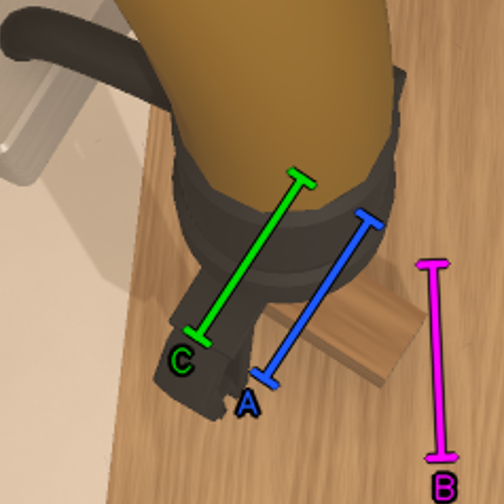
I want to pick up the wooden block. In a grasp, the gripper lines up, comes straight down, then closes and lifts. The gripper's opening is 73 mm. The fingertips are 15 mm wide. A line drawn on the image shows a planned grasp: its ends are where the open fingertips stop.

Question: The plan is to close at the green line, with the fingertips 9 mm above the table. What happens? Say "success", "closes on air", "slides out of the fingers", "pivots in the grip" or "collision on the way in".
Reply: closes on air
